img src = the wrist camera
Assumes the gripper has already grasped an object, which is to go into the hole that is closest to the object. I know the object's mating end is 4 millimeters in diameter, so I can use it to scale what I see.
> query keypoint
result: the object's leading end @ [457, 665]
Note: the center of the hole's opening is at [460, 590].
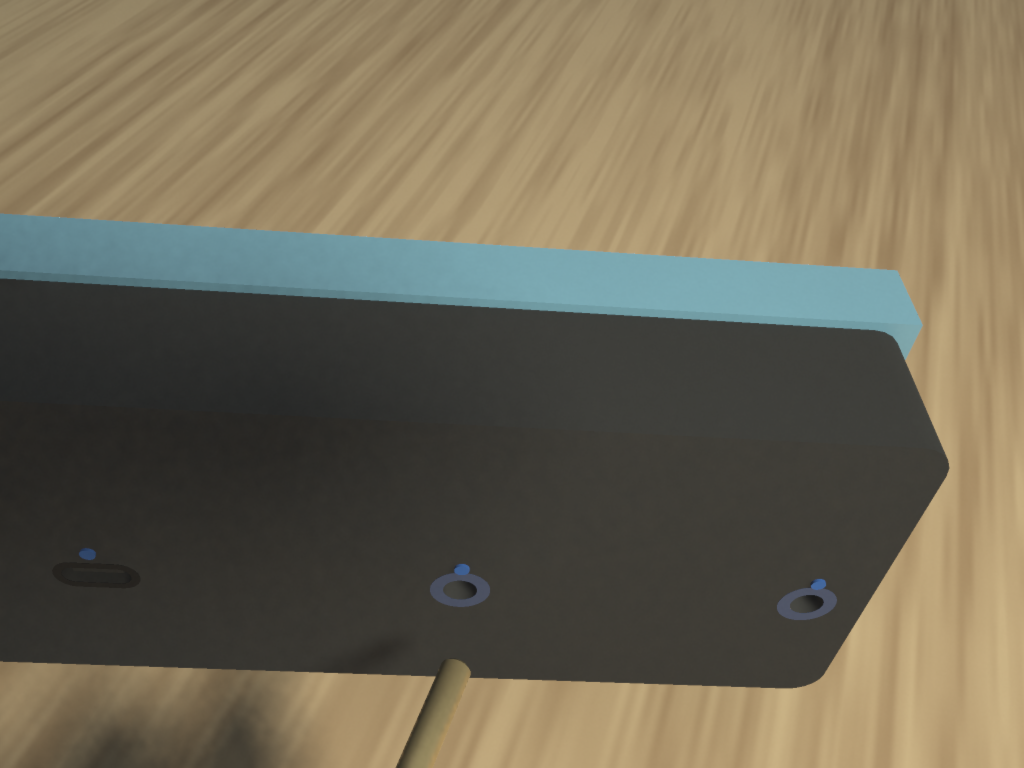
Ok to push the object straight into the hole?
No. Swing the object's tail end 18° to the right and 8° further from the camera, pivoting on its tip. Then guide it straight in.

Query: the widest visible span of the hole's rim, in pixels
34

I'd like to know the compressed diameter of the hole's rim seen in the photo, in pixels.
19

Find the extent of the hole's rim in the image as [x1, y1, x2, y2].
[443, 580, 477, 599]

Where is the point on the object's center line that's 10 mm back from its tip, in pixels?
[429, 731]

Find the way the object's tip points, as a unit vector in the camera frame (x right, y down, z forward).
[0.29, -0.56, 0.78]

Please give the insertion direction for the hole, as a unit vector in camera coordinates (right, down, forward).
[-0.01, -0.70, 0.71]

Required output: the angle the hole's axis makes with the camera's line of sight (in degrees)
57

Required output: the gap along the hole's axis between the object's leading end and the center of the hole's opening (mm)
11.4

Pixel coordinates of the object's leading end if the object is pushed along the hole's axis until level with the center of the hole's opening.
[460, 589]

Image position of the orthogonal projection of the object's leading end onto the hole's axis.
[457, 665]
